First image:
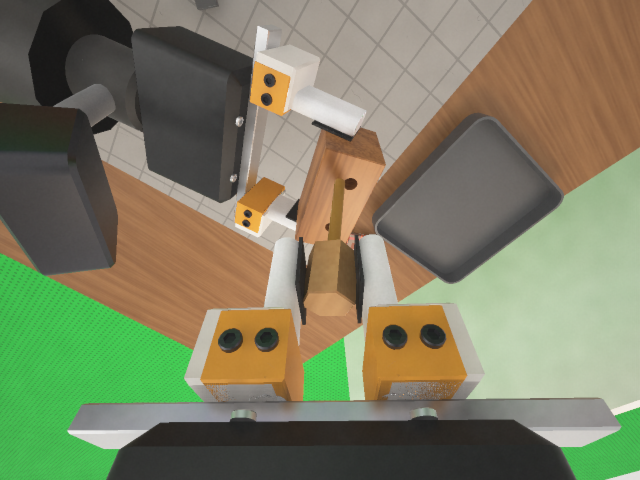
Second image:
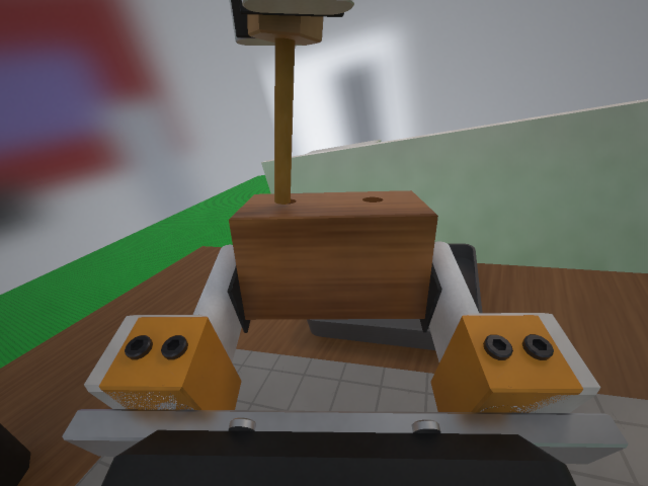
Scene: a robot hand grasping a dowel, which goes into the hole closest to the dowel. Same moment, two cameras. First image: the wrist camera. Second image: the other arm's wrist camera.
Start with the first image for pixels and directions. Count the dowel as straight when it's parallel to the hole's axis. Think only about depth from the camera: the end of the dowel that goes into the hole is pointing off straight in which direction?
Toward the camera
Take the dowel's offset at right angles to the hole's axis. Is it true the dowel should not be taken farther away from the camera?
No
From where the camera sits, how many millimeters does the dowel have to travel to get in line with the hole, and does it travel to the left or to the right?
5 mm, to the right
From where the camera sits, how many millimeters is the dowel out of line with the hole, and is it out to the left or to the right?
5 mm, to the left
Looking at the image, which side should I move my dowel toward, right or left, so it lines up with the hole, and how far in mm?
Right, 5 mm
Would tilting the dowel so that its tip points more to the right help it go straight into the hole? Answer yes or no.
no
